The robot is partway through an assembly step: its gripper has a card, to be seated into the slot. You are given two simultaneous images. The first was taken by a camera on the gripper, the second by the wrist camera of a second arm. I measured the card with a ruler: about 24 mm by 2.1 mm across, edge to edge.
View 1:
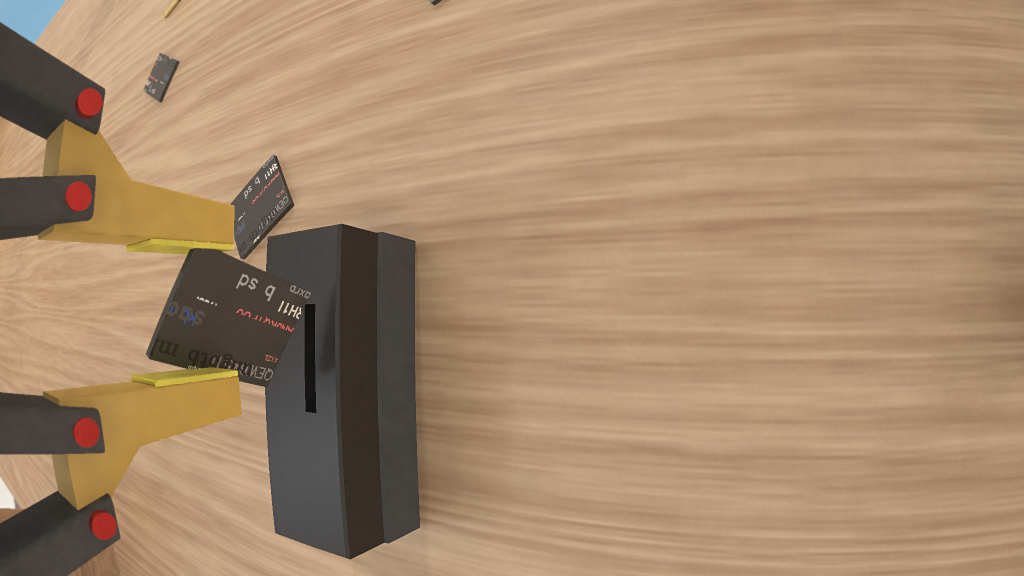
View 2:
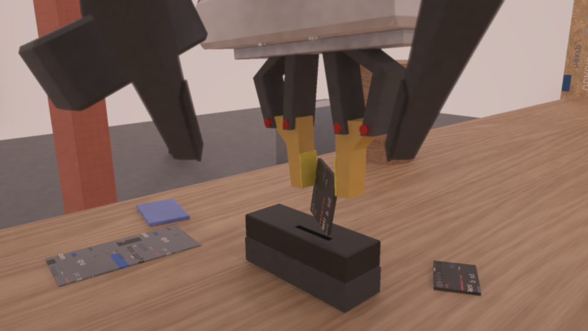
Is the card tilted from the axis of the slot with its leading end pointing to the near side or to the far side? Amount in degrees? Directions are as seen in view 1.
2° to the far side
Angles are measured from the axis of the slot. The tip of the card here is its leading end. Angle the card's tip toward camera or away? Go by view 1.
toward
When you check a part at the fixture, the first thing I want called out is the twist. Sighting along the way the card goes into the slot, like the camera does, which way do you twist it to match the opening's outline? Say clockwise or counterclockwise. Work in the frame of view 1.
counterclockwise
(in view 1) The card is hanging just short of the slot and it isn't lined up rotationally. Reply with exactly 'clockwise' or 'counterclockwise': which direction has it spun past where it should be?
clockwise
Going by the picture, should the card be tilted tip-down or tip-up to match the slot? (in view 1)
tip-up
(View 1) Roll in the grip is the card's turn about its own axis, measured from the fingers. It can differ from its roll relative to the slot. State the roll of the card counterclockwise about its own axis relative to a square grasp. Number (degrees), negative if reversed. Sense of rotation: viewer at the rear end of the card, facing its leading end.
-24
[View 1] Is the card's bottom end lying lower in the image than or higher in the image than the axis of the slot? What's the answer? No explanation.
Higher
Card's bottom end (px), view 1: (286, 338)
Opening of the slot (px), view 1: (309, 358)
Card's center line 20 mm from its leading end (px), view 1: (217, 316)
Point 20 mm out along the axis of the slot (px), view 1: (242, 360)
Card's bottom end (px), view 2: (319, 222)
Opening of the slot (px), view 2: (313, 232)
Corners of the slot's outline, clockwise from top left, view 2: (294, 226), (299, 225), (333, 238), (328, 240)
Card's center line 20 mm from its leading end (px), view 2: (325, 189)
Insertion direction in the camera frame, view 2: [0.01, 0.96, 0.26]
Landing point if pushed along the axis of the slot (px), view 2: (319, 234)
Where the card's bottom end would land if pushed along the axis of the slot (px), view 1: (308, 339)
